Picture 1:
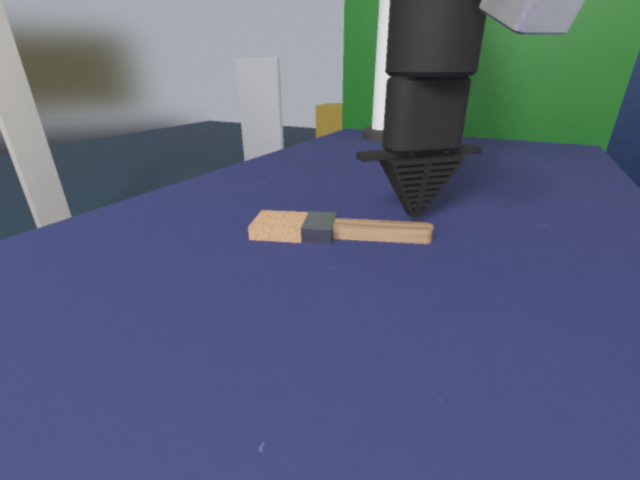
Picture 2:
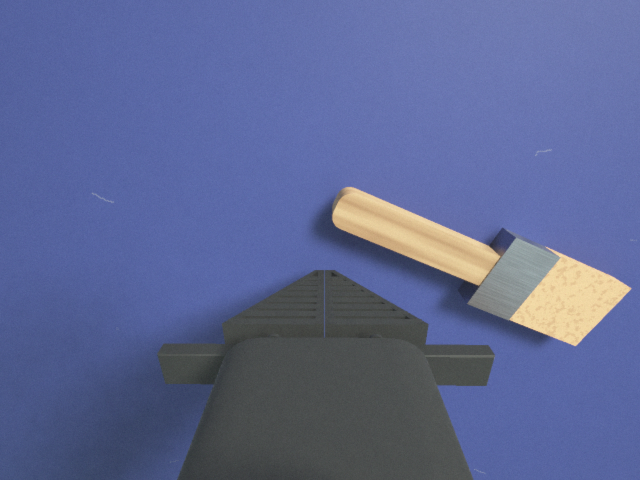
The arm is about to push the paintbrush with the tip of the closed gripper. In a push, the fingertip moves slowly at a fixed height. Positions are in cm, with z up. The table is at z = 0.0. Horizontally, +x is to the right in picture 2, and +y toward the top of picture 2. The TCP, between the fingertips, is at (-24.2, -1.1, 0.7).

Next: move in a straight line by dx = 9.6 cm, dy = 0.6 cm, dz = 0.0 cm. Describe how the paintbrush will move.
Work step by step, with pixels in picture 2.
The push goes from (324, 279) to (513, 270).
In picture 2, it goes mostly right.
The center of mass is at (493, 269).
The push's line passes through the center of mass.
Pushing right, through the center of mass, slides it with almost no turn.
Answer: It slides along with almost no turn.
